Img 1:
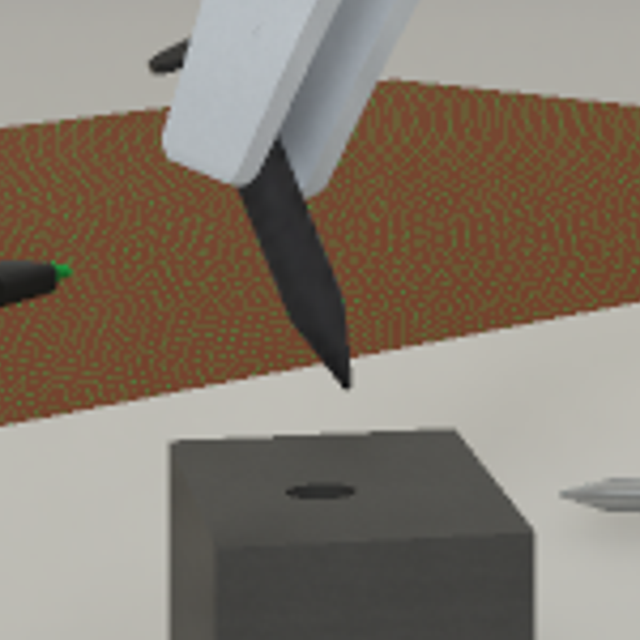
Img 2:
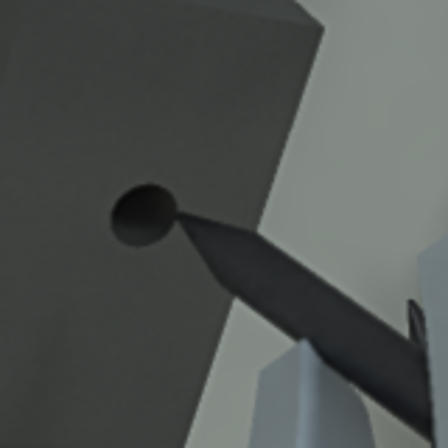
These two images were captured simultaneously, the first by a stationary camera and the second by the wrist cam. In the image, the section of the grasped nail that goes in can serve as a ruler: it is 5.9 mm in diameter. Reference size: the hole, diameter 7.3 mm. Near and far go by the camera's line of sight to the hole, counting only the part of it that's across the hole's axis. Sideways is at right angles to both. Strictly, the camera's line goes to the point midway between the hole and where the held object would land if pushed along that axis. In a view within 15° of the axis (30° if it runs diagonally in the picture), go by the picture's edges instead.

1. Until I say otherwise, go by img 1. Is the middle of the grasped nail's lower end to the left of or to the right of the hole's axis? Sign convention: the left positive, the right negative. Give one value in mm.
-3
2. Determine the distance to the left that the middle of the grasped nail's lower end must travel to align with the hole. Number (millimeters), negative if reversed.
3
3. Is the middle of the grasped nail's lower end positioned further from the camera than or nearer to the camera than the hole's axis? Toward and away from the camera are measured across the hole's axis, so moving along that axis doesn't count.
nearer
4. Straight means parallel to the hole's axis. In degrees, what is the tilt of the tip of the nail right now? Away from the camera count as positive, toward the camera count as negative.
+3.5°
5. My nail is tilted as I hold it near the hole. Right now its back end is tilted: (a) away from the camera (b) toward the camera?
b
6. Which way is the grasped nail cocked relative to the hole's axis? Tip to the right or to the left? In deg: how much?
21.3° right
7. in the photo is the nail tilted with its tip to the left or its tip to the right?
right
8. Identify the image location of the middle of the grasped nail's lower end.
(348, 388)
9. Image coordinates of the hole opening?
(321, 491)
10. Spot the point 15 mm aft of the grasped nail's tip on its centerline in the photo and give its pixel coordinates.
(295, 254)
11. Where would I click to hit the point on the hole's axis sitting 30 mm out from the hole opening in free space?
(321, 203)
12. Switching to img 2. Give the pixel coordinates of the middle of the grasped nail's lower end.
(178, 215)
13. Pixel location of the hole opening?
(144, 215)
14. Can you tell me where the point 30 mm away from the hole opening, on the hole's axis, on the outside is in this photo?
(248, 376)
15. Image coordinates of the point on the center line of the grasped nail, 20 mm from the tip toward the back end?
(325, 321)
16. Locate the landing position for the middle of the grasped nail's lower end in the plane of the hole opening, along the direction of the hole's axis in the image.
(141, 161)
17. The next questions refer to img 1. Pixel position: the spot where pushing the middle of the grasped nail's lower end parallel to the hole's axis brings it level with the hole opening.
(348, 503)
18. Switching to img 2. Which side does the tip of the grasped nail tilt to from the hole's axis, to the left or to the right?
left
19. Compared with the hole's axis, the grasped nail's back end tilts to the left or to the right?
right
